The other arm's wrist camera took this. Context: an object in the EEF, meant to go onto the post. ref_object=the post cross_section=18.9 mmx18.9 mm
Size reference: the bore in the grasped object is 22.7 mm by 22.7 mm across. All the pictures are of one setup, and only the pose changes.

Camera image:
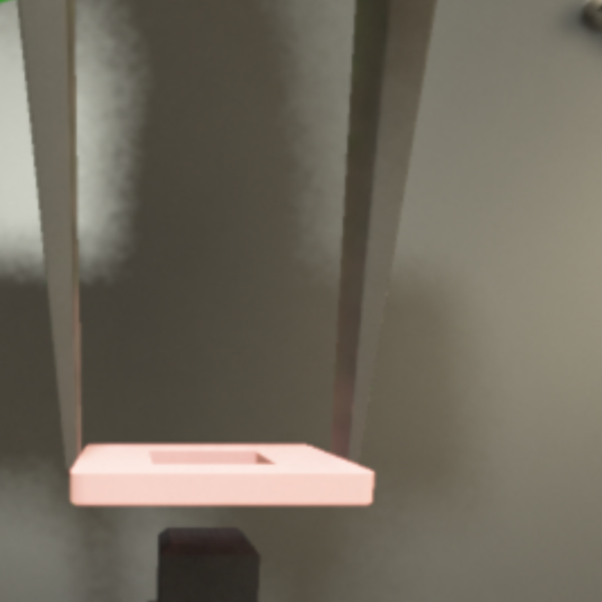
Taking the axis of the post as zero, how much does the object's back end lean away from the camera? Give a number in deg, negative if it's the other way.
0
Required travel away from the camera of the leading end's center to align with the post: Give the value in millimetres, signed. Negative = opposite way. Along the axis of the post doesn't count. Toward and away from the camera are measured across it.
0.0
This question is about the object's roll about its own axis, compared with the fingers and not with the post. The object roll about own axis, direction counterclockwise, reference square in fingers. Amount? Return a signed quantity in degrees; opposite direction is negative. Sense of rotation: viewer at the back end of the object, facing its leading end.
0
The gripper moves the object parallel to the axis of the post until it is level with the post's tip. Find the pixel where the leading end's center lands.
(206, 534)

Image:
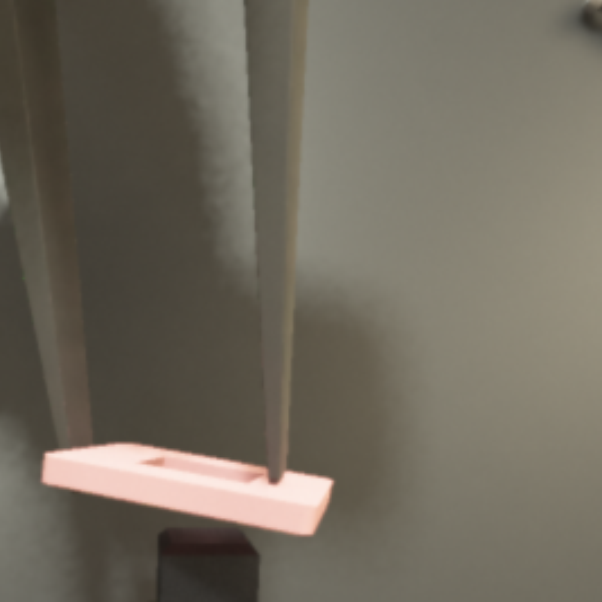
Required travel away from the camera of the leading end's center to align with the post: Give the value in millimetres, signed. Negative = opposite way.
-6.6
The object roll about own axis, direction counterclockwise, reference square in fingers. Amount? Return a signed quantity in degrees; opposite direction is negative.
0
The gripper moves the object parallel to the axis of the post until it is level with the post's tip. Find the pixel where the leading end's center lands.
(197, 528)

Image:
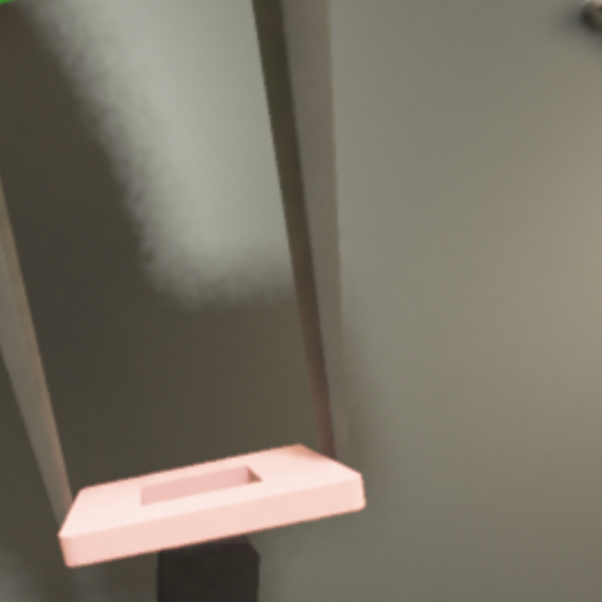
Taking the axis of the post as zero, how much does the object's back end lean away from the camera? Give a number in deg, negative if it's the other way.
-2
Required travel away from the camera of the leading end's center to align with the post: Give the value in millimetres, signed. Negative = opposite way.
2.6
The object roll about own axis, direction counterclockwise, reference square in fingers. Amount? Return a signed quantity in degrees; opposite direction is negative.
0
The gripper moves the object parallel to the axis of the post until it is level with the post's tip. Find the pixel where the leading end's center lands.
(201, 537)

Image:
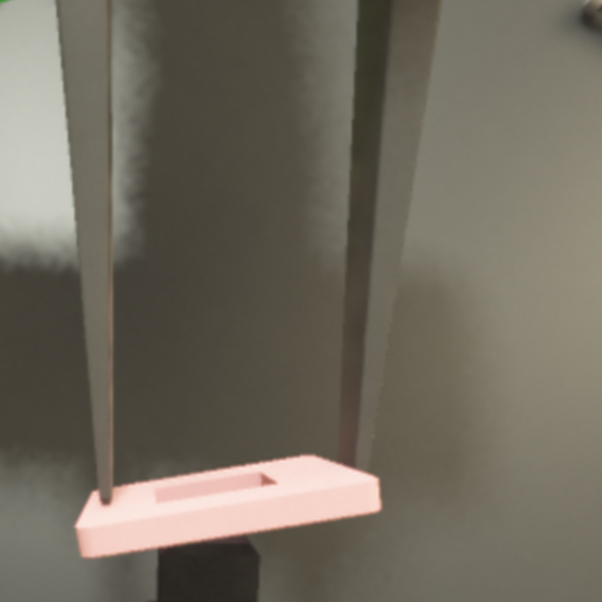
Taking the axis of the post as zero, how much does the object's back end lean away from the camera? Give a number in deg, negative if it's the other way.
1
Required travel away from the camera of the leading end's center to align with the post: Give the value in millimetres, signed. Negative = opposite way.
1.5
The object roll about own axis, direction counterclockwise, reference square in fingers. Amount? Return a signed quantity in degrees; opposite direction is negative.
0
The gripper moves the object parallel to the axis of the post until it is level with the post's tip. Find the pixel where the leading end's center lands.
(214, 536)

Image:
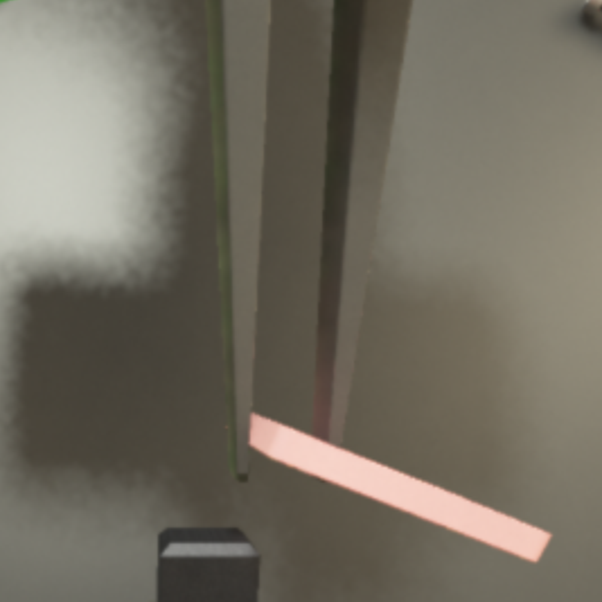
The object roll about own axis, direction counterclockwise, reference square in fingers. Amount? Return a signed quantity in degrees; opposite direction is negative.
1
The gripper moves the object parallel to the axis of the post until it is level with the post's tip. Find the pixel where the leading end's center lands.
(355, 536)
